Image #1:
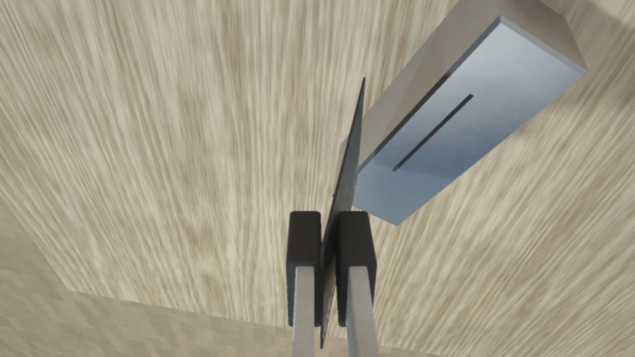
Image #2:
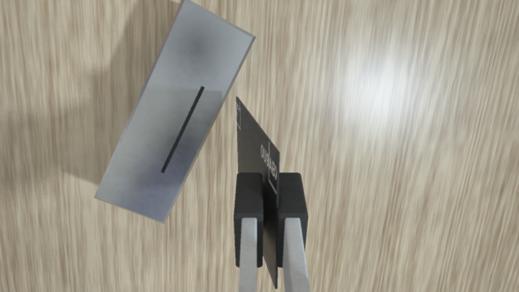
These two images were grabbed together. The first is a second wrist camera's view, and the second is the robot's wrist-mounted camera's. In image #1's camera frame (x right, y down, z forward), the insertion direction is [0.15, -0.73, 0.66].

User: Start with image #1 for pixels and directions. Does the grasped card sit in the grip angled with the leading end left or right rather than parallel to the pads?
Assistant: right

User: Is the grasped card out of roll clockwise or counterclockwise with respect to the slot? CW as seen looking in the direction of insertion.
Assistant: counterclockwise

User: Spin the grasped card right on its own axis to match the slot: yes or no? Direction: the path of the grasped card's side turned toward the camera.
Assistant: yes

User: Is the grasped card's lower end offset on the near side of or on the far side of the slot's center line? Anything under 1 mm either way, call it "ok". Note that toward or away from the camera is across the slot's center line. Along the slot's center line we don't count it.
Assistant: near side

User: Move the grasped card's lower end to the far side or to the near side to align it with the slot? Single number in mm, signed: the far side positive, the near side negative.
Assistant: 9.6

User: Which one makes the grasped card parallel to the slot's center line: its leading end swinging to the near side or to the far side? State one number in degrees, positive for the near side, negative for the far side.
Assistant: 5

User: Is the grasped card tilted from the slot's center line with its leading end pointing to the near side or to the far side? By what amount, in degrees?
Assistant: far side, 5°
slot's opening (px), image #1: [428, 136]
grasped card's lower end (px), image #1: [360, 132]
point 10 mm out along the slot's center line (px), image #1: [429, 151]
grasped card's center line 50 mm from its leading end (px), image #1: [341, 216]
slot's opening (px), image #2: [182, 130]
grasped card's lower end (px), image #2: [238, 144]
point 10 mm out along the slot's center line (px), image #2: [181, 134]
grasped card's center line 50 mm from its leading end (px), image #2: [256, 181]
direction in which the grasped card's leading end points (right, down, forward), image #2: [-0.20, -0.34, 0.92]
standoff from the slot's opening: 9.7 mm
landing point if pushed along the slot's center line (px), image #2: [236, 140]
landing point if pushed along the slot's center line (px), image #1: [361, 118]

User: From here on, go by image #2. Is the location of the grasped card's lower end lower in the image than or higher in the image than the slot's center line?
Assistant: lower

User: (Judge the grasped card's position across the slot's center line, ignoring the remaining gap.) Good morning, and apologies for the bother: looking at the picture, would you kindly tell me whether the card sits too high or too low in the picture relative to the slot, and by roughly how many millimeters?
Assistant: Too low, by 6.6 mm

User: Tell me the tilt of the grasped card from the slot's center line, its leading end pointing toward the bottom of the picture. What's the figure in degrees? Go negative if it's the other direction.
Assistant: -5

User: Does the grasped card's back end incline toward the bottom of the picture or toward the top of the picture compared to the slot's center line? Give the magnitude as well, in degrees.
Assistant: down, 5°
